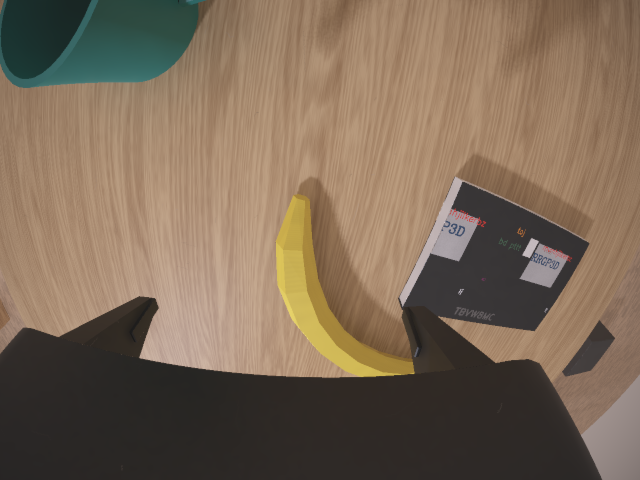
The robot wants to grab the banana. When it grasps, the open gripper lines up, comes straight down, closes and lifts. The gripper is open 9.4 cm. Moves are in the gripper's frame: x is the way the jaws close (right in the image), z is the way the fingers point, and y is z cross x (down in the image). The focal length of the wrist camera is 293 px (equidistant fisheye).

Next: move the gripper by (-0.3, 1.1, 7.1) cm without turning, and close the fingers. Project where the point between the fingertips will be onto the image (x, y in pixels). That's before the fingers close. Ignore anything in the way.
(285, 246)

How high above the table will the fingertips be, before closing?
0.7 cm

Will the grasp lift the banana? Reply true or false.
true

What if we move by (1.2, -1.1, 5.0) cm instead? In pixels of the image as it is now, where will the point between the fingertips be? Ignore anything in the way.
(311, 226)

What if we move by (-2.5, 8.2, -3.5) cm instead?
(230, 473)

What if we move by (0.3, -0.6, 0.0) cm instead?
(279, 298)

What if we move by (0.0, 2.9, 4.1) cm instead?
(287, 303)

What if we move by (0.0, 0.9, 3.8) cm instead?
(284, 275)

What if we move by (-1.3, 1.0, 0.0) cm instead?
(242, 329)

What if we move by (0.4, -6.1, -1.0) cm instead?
(268, 137)

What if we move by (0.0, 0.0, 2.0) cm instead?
(279, 280)
